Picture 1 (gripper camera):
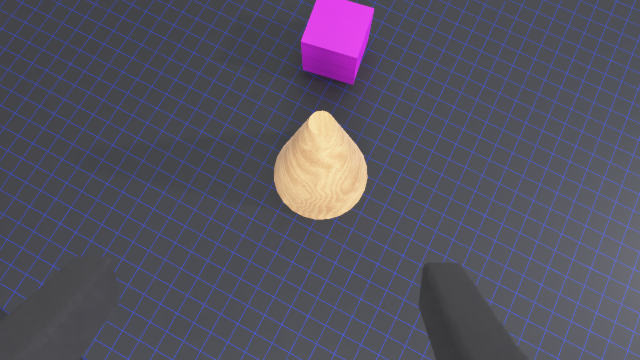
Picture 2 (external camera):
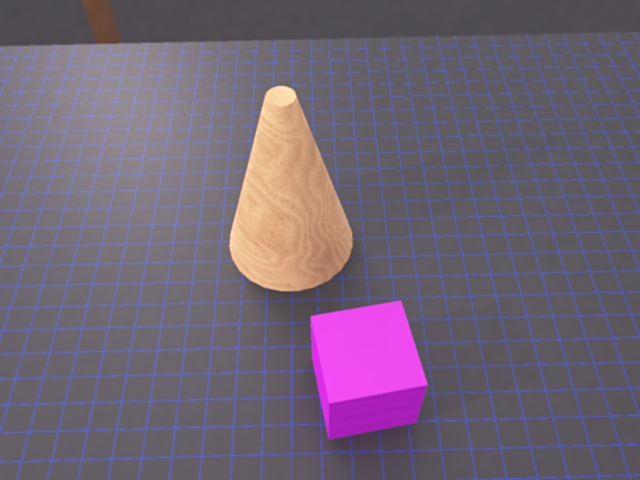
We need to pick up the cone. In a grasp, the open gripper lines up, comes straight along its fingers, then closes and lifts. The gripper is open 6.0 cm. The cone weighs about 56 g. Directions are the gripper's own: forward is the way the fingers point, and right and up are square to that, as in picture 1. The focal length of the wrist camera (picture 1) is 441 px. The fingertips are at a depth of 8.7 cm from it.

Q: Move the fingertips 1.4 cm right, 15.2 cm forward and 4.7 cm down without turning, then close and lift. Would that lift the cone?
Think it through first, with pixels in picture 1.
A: Open fingertips: [274, 195] and [382, 197]
Their height above the table: 2.5 cm
Way in: clear.
The fingers overlap it by 0.7 cm from their tips.
They meet a corner or a slope.
That's too steep for friction to hold.
Answer: No
